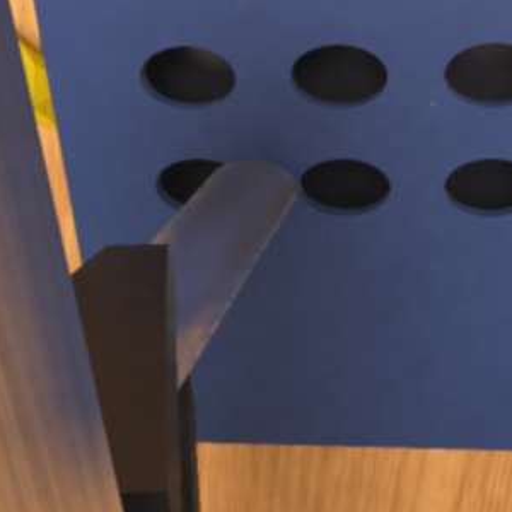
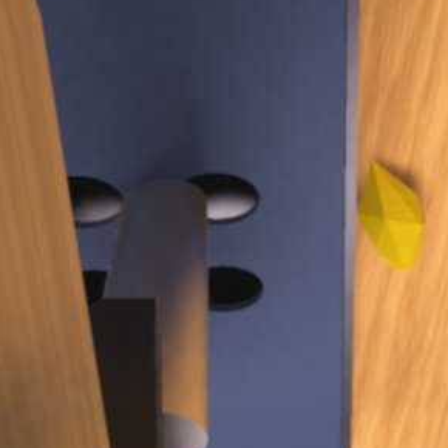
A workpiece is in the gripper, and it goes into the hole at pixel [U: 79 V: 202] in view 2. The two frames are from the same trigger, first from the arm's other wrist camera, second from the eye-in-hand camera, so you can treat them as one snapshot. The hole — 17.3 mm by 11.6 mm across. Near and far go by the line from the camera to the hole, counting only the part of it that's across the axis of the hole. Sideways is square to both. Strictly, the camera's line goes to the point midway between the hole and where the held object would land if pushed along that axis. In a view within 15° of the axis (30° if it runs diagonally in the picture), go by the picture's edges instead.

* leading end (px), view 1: [253, 187]
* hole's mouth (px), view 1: [344, 187]
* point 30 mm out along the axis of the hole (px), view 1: [323, 270]
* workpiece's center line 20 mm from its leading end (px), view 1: [218, 233]
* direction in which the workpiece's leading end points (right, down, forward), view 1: [0.15, -0.34, 0.93]
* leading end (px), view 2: [165, 204]
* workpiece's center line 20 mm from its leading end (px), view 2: [159, 258]
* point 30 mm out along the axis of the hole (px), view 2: [37, 282]
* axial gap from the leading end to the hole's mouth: 0.8 mm
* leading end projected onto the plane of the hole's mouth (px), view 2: [165, 202]
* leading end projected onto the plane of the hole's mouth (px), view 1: [253, 185]
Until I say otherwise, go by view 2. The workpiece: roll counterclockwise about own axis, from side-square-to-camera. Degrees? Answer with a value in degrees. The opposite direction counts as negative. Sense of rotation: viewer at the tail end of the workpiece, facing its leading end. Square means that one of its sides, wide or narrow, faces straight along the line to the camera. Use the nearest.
+11
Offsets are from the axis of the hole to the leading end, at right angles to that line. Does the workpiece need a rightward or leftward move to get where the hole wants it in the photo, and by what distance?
Leftward, 15.3 mm
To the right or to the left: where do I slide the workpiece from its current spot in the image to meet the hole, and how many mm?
To the left, 15.3 mm
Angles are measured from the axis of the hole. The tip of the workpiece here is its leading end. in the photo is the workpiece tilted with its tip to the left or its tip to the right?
left
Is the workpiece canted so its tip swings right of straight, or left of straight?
Left
